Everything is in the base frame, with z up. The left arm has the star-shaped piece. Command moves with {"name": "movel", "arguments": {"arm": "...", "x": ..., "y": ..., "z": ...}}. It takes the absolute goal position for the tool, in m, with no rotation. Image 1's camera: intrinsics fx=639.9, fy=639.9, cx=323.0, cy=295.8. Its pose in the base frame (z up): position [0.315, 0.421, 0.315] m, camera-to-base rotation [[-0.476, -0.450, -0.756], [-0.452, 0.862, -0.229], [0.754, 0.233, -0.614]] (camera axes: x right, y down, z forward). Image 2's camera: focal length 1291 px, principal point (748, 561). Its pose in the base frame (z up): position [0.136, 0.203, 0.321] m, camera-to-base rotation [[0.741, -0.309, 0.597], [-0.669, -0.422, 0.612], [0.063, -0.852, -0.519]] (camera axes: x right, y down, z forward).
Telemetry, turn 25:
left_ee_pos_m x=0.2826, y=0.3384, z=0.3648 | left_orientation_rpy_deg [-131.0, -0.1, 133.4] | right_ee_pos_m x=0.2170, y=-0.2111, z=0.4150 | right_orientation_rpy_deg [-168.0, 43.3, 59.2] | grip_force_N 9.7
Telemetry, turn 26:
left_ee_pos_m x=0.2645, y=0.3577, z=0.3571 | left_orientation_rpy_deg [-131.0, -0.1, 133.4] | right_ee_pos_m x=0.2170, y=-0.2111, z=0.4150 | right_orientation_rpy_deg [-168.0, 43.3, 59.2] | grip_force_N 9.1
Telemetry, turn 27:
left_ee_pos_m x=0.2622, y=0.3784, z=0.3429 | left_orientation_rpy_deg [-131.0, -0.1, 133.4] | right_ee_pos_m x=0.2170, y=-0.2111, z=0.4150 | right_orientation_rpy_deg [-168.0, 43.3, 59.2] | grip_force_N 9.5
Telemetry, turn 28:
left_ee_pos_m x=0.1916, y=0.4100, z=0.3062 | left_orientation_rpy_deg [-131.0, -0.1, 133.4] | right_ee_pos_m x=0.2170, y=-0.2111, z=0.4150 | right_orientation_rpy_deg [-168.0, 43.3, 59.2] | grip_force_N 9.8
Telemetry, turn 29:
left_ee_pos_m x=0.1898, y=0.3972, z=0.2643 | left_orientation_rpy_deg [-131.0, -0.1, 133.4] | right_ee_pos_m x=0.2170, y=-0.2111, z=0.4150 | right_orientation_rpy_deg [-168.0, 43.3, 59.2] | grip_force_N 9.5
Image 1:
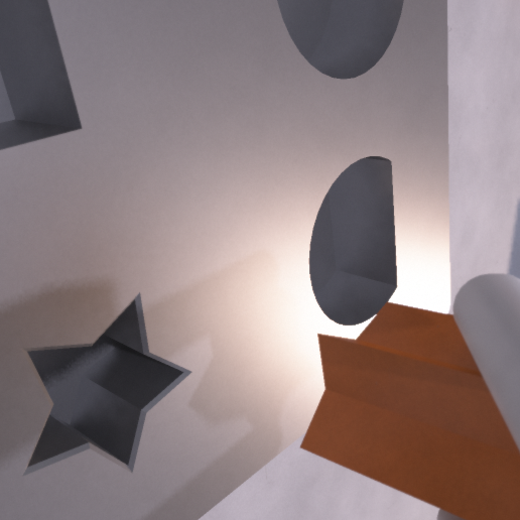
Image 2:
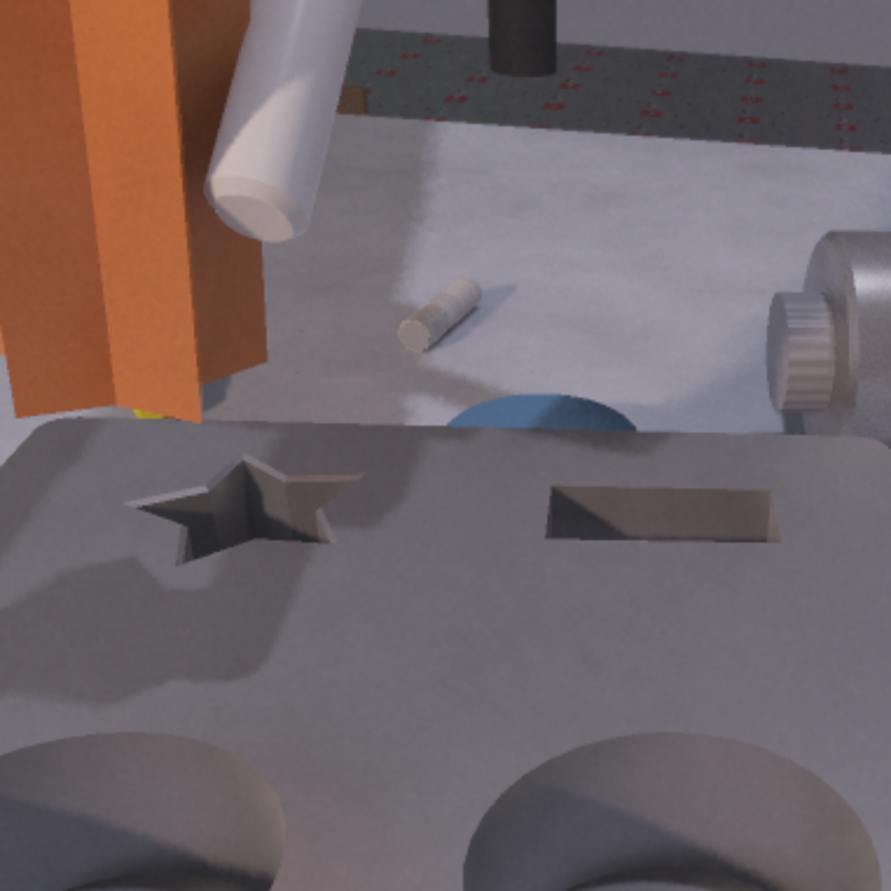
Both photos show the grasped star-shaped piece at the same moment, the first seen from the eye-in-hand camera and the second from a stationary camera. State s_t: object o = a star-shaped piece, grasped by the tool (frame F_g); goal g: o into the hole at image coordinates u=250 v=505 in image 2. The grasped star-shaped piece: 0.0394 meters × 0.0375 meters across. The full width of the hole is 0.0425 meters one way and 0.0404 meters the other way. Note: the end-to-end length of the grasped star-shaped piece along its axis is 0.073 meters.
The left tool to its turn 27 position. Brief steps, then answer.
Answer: Now at x=0.1898, y=0.3972, z=0.2643
Move by x=0.0724, y=-0.0188, z=0.0786
x: 0.1898 + 0.0724 = 0.2622
y: 0.3972 - 0.0188 = 0.3784
z: 0.2643 + 0.0786 = 0.3429
=> {"name": "movel", "arguments": {"arm": "left", "x": 0.2622, "y": 0.3784, "z": 0.3429}}

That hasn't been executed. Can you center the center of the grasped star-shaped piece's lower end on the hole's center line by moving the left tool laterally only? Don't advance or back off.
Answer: {"name": "movel", "arguments": {"arm": "left", "x": 0.2151, "y": 0.4244, "z": 0.2643}}

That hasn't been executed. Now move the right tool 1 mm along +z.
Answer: {"name": "movel", "arguments": {"arm": "right", "x": 0.2170, "y": -0.2111, "z": 0.4160}}

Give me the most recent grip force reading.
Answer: 9.5 N
